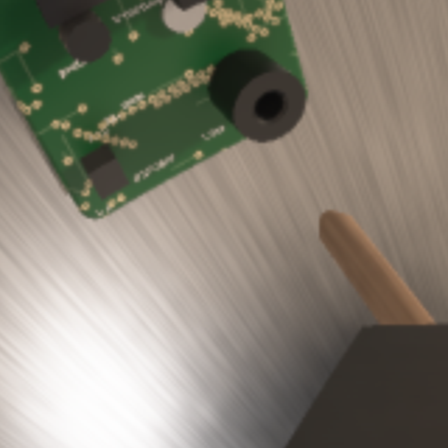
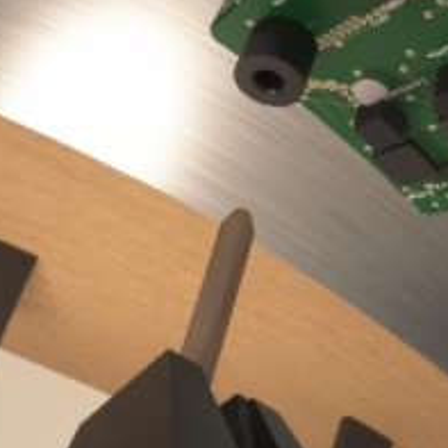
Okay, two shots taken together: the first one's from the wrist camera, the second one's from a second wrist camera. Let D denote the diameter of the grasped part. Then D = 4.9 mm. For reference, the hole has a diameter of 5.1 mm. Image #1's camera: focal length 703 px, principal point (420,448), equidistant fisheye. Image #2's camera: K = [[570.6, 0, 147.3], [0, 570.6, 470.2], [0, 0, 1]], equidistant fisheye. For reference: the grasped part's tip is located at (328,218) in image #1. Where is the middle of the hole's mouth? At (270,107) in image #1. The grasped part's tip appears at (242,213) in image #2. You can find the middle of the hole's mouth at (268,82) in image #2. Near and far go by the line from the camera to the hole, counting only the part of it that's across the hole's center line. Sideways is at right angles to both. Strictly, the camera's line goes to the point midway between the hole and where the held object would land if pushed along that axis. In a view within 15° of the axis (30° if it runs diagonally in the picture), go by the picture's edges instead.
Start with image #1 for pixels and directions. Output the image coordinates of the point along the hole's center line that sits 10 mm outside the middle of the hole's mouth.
(297,131)
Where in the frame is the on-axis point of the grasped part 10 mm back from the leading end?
(361,262)
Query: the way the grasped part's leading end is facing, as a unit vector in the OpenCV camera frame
[-0.48, -0.73, 0.49]
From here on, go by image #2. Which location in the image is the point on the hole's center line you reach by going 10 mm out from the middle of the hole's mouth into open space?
(253,118)
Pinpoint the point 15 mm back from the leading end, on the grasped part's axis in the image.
(216,301)
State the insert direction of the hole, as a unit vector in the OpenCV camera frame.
[0.34, -0.94, 0.08]
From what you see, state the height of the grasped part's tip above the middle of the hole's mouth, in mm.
32.6
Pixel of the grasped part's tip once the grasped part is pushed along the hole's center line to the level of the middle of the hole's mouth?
(295,69)
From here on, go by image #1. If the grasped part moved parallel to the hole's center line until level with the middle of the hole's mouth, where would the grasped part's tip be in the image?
(233,120)
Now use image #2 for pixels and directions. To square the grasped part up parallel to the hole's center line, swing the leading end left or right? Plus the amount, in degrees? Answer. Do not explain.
2.8° right
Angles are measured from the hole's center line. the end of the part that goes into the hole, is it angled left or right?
left
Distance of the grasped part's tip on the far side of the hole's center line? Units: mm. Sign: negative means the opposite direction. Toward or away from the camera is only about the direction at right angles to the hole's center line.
-5.5
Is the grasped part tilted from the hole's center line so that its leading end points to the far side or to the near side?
far side
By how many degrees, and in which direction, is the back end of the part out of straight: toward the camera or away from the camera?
3.8°, toward the camera
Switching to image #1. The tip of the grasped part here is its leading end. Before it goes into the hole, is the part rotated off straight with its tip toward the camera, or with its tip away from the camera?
It's rotated with its tip away from the camera.
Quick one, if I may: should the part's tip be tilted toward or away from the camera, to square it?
Toward
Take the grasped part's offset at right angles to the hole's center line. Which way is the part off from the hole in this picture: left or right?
left
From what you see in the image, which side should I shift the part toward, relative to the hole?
The right
